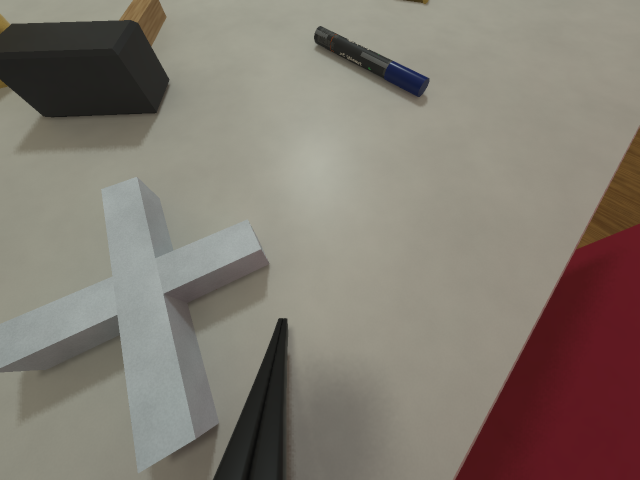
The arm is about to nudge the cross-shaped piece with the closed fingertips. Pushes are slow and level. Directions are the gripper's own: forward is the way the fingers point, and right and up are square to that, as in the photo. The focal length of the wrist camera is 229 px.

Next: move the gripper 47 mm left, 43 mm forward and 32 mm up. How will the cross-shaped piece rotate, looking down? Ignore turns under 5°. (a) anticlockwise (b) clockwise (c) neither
a

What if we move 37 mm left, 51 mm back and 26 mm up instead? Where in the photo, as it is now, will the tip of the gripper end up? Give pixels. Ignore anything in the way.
(104, 403)
